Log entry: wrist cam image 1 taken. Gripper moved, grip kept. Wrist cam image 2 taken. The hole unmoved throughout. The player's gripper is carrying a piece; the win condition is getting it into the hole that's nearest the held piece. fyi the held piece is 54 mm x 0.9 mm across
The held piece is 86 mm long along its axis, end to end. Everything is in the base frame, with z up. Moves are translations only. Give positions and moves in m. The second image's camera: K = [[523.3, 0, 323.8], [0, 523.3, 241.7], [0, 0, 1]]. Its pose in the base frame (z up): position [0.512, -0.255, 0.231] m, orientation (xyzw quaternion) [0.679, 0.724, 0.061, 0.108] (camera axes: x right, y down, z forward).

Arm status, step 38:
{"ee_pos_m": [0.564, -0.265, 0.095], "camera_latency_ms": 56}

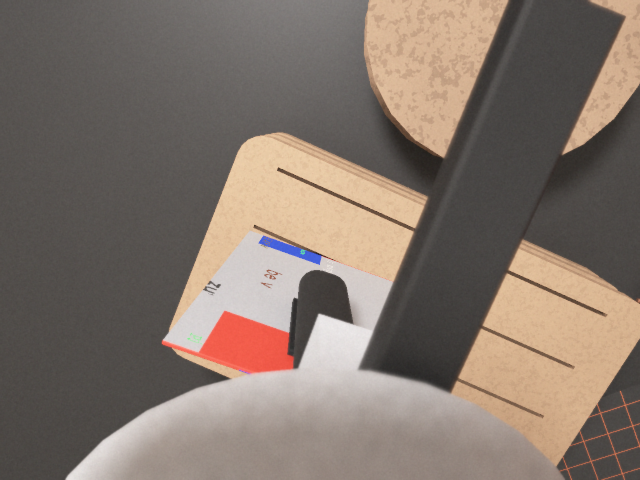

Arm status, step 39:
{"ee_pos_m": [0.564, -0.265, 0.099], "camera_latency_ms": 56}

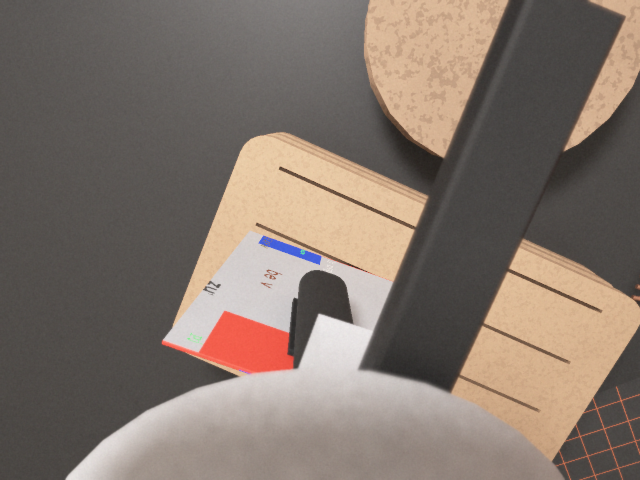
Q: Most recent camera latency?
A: 56 ms
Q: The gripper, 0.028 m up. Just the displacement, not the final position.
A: [0.000, 0.000, 0.028]
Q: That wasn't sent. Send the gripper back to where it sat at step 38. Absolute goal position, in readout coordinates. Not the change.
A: [0.564, -0.265, 0.095]
